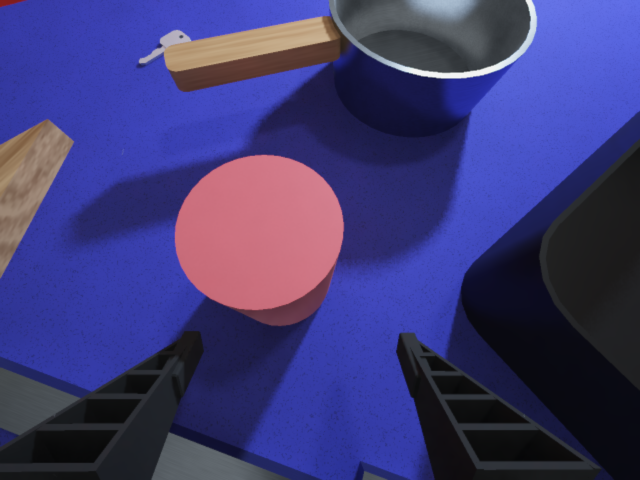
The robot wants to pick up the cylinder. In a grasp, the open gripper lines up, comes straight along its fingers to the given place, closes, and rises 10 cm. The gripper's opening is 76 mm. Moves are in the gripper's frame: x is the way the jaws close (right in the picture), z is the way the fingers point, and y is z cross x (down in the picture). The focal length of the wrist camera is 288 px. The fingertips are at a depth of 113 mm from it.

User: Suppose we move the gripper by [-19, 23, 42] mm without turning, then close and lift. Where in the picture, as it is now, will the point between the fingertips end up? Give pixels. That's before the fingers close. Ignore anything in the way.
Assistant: [270, 317]

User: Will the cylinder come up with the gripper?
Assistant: No

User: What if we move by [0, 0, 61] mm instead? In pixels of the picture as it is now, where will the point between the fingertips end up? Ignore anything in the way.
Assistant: [305, 264]
